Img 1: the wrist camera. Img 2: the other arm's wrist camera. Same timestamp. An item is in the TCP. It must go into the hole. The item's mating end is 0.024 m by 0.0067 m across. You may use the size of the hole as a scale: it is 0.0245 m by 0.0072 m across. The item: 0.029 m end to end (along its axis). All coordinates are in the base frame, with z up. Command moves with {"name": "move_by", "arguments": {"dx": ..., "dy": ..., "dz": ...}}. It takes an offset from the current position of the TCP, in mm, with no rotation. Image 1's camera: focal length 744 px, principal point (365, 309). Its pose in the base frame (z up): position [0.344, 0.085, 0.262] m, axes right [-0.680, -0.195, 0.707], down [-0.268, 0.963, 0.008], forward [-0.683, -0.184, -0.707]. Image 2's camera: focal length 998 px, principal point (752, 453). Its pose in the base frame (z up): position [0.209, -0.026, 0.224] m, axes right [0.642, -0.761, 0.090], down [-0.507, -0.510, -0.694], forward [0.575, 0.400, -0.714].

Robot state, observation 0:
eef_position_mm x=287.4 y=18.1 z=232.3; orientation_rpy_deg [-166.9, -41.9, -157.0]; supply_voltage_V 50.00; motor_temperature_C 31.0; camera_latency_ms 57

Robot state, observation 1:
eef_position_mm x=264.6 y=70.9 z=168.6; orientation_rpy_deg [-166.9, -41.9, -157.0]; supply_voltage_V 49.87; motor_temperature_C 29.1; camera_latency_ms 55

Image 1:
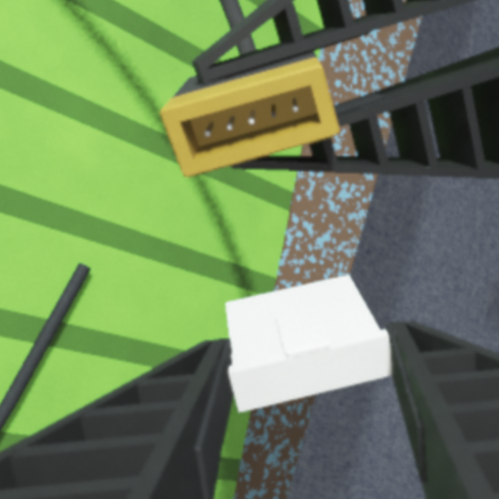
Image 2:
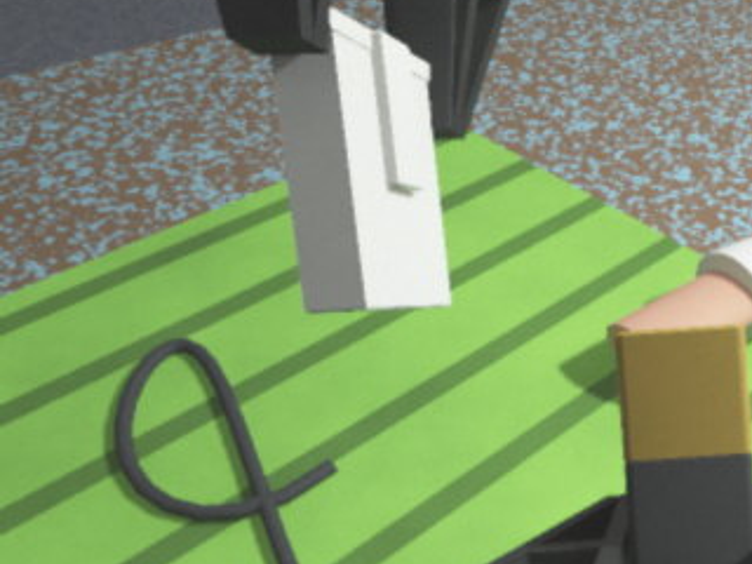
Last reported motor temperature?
29.1 C

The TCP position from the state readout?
x=264.6 y=70.9 z=168.6
